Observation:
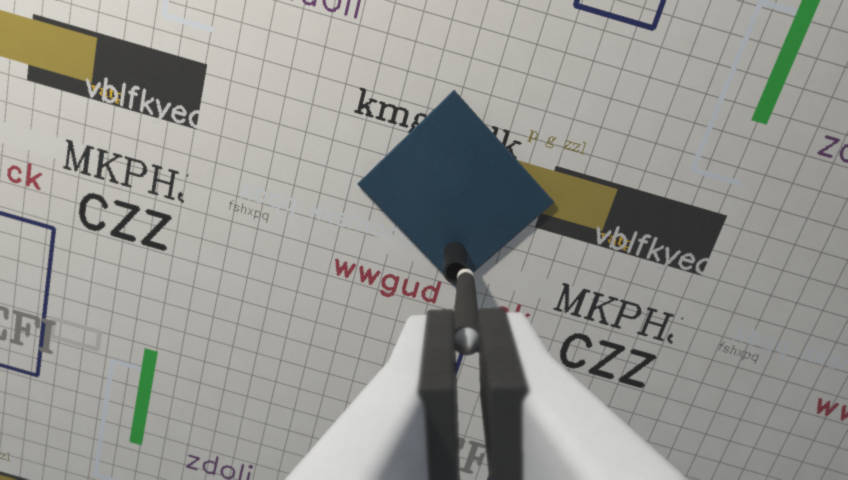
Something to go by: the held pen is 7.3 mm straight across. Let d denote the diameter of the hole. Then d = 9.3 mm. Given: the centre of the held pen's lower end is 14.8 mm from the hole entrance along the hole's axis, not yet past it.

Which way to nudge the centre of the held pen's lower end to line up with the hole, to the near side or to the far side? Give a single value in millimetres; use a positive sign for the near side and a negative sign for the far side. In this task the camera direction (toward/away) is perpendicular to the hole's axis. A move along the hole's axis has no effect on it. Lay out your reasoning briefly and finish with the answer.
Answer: Leading end at (465, 276), hole at (455, 272)
Gap along the axis ≈ 14.8 mm
Pushed straight in, it lands at (464, 267)
Its miss has a component of 3.9 px to the near side
Scale that way ≈ 2.09 px/mm
Offset = 3.9 / 2.09 = 1.9 mm
Final answer: -1.9
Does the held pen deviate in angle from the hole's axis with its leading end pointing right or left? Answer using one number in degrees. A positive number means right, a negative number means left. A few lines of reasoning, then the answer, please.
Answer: Leading end at (465, 276)
50 mm back along its center line: (466, 301)
If it were straight, that would be at (470, 319)
The difference has a component of 3.0 px left
At about 3.05 px/mm, that's 3.0 / 3.05 = 1.0 mm
Its back end leans asin(1.0 / 50) = 1° that way, so its leading end points right
Final answer: 1
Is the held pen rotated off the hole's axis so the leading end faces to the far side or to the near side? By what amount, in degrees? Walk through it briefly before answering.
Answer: Leading end at (465, 276)
50 mm back along its center line: (466, 301)
If it were straight, that would be at (470, 319)
The difference has a component of 18.0 px to the near side
At about 2.88 px/mm, that's 18.0 / 2.88 = 6.2 mm
Its back end leans asin(6.2 / 50) = 7° that way, so its leading end points to the far side
Final answer: 7° to the far side
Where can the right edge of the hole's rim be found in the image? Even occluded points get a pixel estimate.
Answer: (466, 271)
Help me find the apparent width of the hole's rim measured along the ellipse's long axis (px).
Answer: 20
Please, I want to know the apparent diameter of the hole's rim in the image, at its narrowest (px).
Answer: 19
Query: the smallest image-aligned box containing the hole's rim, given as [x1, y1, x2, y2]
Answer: [445, 262, 466, 281]
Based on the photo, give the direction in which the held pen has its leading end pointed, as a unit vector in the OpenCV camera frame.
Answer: [0.08, -0.09, 0.99]
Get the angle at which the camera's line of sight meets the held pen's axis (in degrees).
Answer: 9
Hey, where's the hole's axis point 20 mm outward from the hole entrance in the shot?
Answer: (456, 285)
